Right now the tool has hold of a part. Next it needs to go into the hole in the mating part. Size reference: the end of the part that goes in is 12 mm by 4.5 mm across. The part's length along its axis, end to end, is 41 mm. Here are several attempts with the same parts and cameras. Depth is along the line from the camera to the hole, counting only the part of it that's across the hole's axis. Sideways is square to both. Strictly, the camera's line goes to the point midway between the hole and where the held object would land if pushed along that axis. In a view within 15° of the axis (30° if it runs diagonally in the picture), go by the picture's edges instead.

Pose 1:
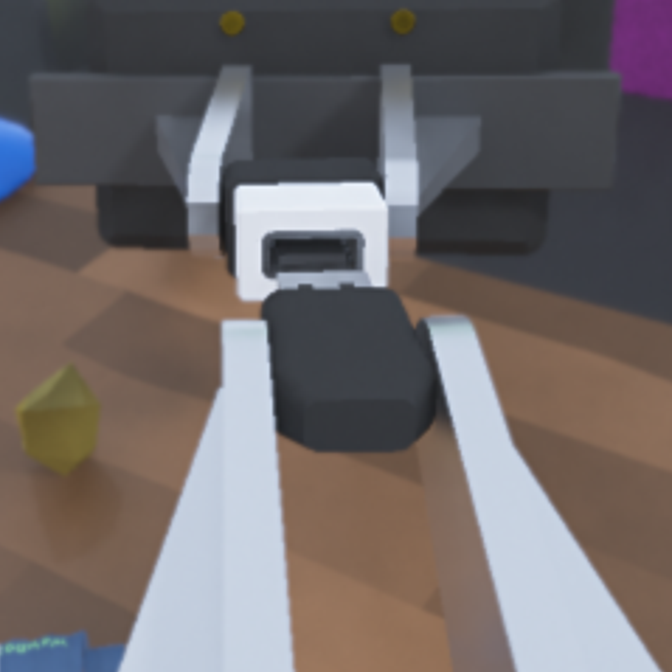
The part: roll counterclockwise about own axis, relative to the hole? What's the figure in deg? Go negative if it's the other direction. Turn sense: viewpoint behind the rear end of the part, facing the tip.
0
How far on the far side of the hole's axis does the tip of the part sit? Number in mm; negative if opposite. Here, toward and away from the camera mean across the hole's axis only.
0.0
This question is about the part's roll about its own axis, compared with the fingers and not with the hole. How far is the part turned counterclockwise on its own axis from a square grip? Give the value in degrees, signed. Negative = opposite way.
0
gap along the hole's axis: 13.9 mm

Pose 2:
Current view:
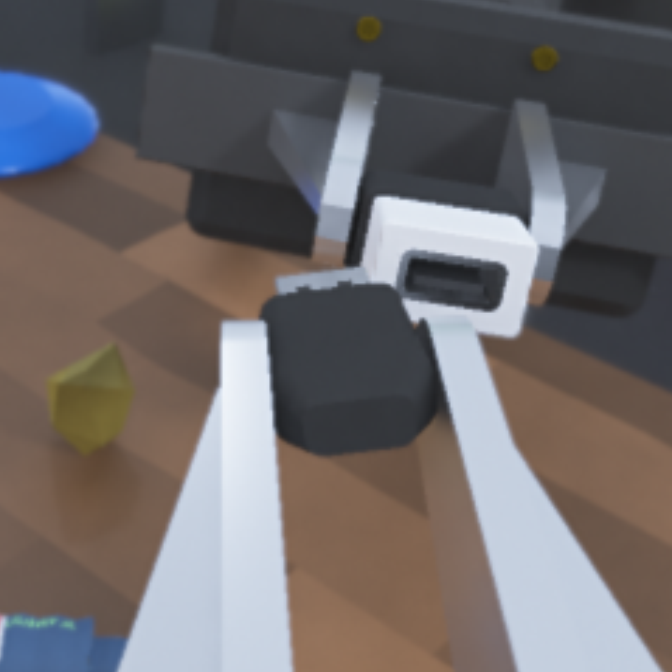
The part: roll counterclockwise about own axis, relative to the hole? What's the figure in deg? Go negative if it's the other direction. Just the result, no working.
+16
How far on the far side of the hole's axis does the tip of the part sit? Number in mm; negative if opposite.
-6.4
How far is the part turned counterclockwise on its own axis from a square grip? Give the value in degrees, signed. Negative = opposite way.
+6
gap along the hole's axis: 6.6 mm

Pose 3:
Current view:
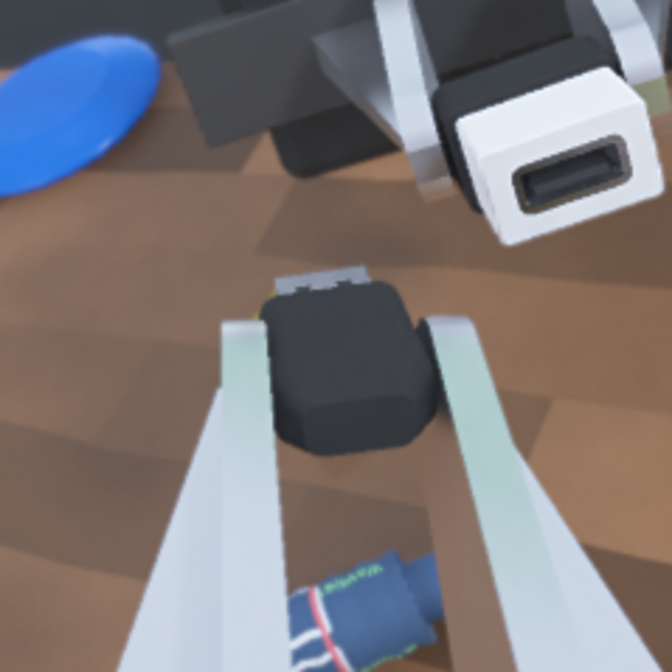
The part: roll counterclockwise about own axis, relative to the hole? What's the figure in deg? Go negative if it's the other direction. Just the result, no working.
-12
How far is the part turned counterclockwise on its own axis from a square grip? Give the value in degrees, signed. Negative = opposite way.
+7
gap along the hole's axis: 0.5 mm

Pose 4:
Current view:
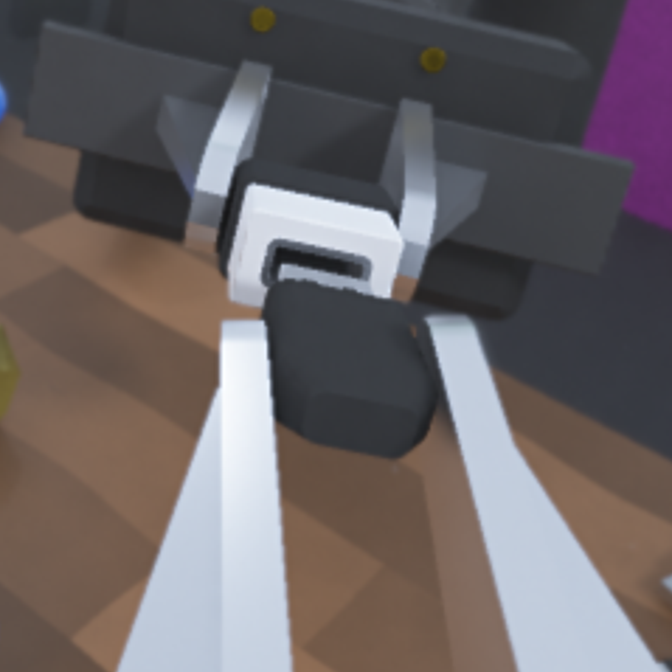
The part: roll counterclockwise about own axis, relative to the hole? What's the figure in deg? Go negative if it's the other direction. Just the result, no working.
0
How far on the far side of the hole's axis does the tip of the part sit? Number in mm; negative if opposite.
+0.2
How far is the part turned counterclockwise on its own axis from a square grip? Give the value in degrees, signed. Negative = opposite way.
-14
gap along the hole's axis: 6.0 mm
